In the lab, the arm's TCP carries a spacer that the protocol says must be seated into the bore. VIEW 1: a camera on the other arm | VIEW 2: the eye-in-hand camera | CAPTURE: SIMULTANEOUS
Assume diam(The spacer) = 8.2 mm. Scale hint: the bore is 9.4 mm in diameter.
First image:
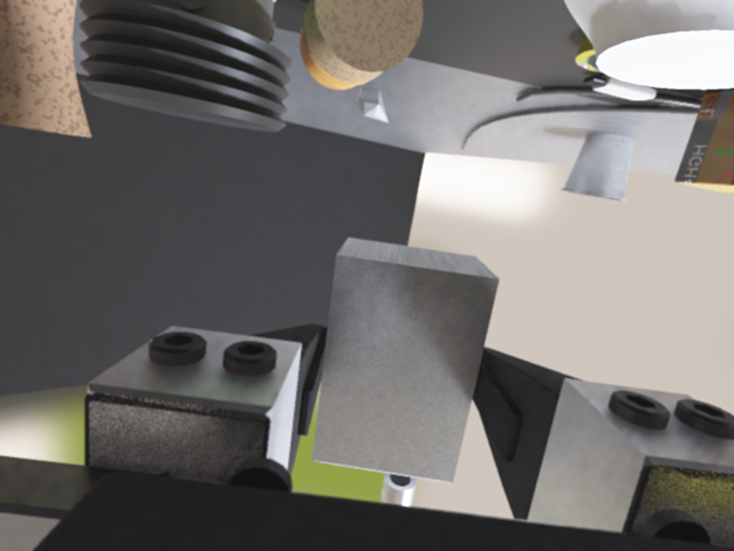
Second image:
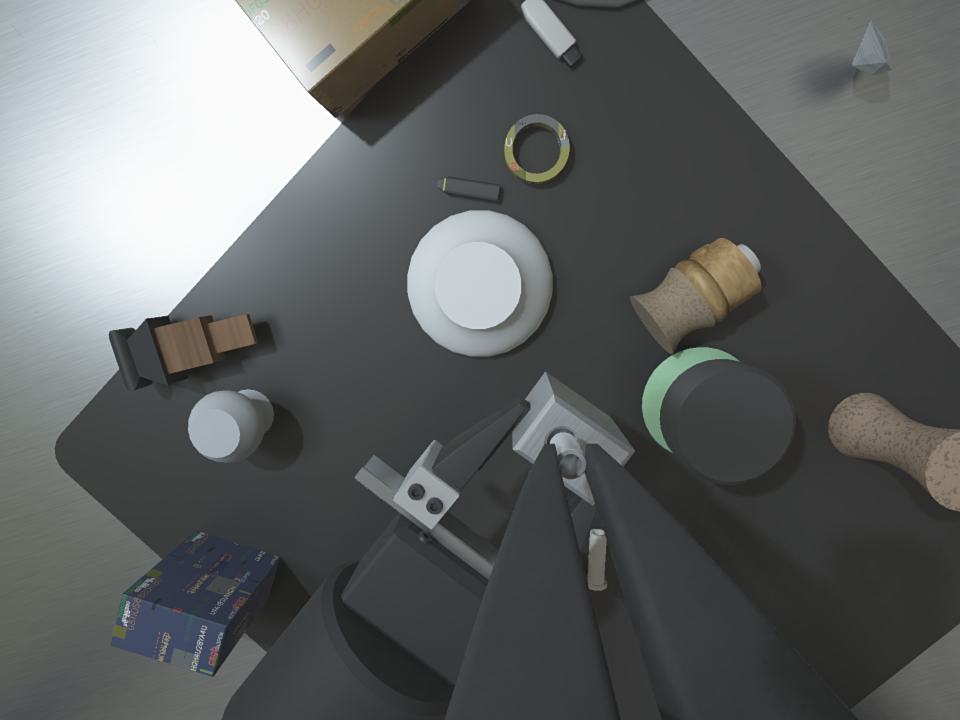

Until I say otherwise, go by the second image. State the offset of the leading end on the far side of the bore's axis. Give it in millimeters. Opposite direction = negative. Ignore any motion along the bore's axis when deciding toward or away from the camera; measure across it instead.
-2.1
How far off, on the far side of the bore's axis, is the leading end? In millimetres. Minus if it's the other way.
-2.1
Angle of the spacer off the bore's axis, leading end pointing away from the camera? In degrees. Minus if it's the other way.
+2
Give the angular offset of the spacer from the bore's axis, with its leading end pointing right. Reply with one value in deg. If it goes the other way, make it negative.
-1
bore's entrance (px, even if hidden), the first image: [400, 447]
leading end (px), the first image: [400, 477]
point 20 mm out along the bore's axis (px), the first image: [388, 512]
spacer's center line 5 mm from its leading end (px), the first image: [397, 493]
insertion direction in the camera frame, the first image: [0.14, -0.96, -0.25]
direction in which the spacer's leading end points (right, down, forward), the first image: [0.12, -0.95, -0.29]
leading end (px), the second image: [563, 445]
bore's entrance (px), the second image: [562, 443]
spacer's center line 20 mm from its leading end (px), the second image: [570, 463]
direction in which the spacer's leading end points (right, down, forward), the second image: [0.05, -0.09, 1.00]
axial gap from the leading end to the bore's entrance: 10.1 mm
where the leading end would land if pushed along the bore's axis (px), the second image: [560, 437]
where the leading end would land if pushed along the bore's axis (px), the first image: [406, 444]
